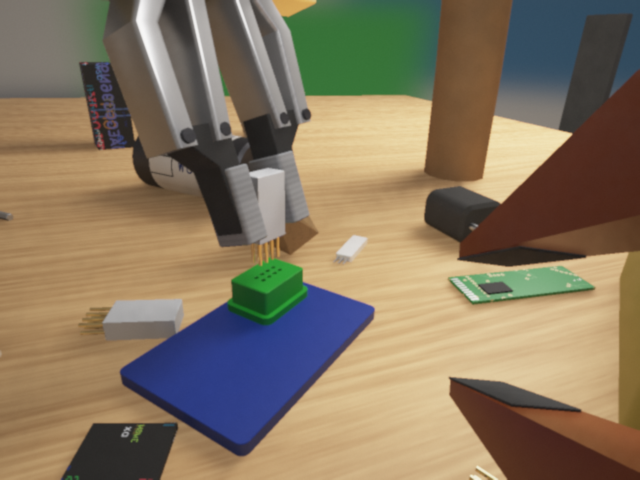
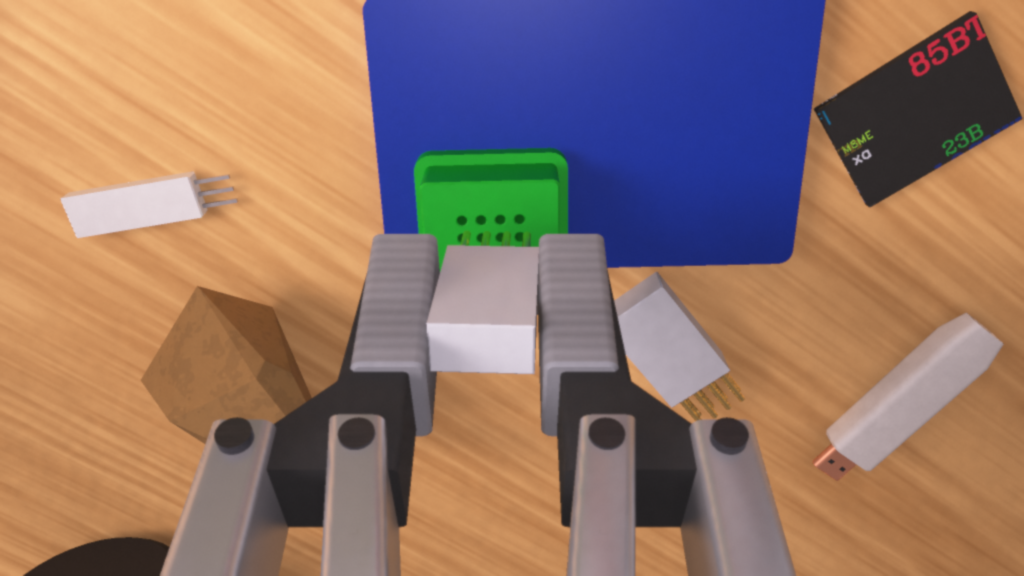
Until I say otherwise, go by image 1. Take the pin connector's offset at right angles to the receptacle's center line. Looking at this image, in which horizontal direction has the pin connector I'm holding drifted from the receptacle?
To the left.
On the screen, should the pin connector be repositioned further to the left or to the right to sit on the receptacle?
It should be repositioned further to the right.
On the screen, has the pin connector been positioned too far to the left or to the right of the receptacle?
It has been positioned too far to the left.
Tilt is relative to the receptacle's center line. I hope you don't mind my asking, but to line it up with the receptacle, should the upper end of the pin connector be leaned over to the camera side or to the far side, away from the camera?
Camera side
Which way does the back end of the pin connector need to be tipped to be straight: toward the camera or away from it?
The back end needs to be tipped toward the camera.
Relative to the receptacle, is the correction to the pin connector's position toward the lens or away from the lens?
Away from the lens
